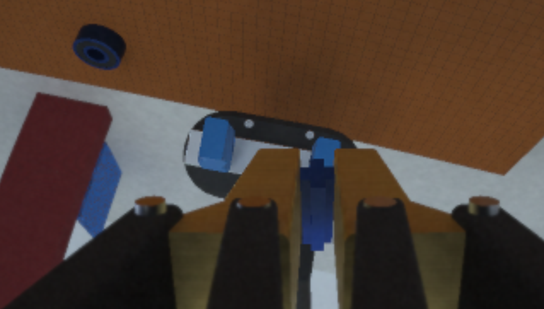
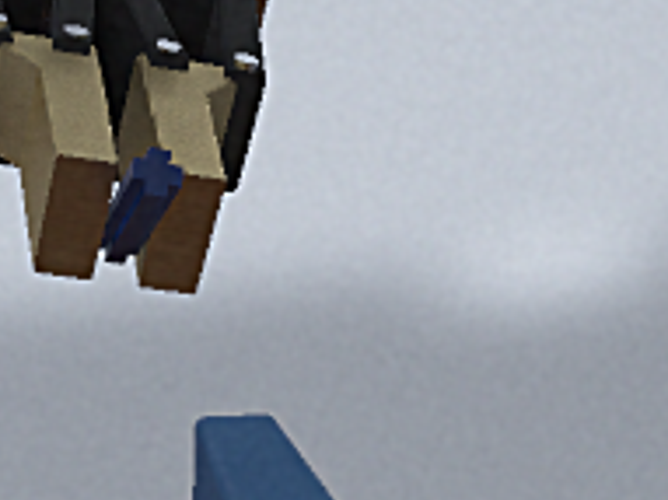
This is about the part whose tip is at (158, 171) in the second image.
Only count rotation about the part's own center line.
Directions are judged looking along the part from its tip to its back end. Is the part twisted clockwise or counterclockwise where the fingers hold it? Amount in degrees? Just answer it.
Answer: 3° clockwise
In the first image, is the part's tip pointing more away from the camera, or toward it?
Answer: away
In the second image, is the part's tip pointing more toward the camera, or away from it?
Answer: toward
